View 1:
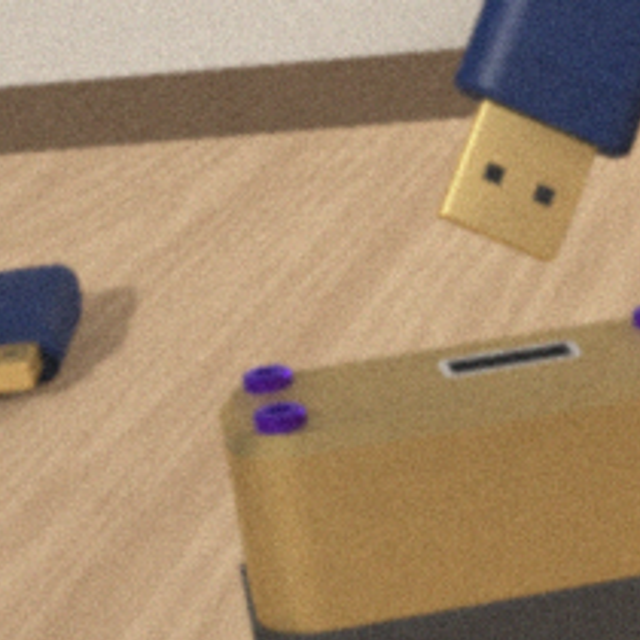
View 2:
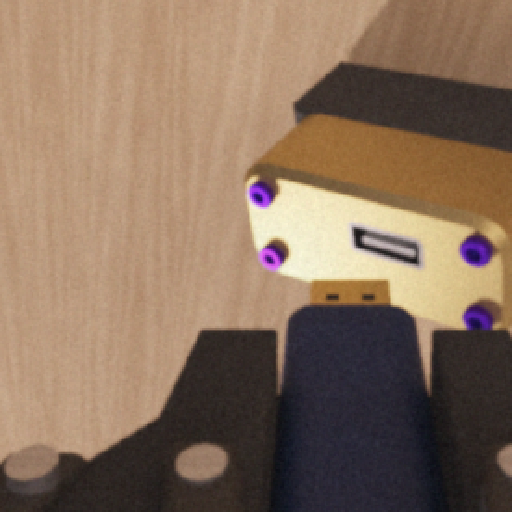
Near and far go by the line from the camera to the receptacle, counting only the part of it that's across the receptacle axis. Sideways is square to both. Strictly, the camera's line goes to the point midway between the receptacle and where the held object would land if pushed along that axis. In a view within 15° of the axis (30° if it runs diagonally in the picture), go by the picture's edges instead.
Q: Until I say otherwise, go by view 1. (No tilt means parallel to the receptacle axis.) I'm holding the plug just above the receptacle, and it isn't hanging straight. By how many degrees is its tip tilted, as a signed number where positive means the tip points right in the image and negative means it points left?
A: -29°
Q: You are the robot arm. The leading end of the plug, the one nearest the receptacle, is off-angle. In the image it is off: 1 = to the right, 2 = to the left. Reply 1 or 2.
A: 2
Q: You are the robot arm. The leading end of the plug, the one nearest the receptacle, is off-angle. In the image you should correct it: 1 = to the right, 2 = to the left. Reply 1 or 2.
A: 1
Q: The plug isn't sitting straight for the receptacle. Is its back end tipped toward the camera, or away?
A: Away
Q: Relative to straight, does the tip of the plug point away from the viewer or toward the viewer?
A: toward
